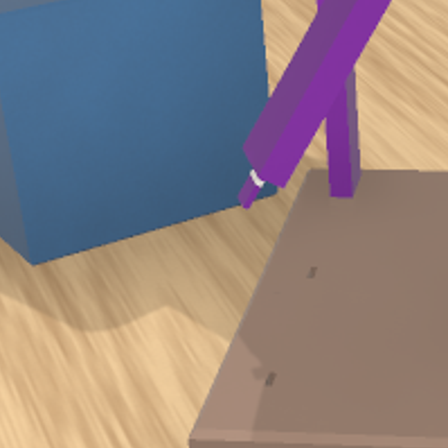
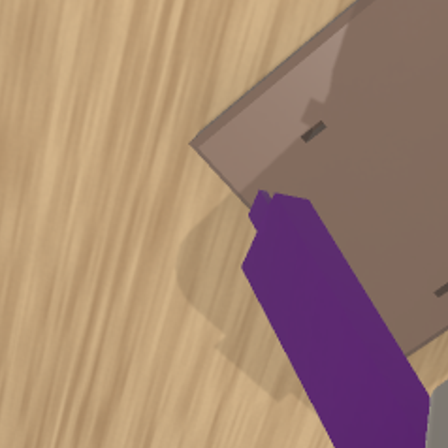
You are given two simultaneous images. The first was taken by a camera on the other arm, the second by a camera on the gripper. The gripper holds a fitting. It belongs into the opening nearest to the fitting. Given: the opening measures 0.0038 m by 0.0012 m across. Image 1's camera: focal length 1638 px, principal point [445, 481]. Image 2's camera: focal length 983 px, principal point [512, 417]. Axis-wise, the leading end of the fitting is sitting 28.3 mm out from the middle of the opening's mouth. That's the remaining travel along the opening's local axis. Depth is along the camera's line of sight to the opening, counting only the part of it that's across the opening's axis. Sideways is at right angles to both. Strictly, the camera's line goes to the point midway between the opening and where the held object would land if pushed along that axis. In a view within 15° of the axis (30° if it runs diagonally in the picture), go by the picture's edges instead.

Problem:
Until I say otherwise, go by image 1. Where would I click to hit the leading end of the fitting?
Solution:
[242, 203]

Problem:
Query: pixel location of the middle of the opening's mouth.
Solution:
[270, 379]

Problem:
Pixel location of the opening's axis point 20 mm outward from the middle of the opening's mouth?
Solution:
[258, 256]

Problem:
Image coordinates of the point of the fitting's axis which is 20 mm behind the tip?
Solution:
[313, 77]

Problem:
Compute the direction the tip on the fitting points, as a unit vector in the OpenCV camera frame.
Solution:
[-0.52, 0.78, 0.35]

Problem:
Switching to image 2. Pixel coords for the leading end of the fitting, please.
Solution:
[257, 202]

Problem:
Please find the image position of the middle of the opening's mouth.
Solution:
[313, 131]

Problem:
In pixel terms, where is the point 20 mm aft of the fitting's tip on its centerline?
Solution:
[322, 318]

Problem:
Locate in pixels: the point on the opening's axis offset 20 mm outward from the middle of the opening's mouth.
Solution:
[285, 181]

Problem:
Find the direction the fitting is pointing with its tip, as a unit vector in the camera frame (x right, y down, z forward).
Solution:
[-0.47, -0.70, 0.53]

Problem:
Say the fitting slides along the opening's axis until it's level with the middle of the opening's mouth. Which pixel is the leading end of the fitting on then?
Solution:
[302, 128]

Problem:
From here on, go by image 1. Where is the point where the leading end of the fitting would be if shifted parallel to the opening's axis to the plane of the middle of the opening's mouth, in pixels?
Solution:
[260, 381]

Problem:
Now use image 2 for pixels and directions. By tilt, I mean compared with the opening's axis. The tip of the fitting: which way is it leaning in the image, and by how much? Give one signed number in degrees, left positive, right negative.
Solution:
34°

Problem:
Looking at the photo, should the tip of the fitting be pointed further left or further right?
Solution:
It should be pointed further right.

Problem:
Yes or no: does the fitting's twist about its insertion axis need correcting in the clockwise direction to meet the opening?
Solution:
Yes

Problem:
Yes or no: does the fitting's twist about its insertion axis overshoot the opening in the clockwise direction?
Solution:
No
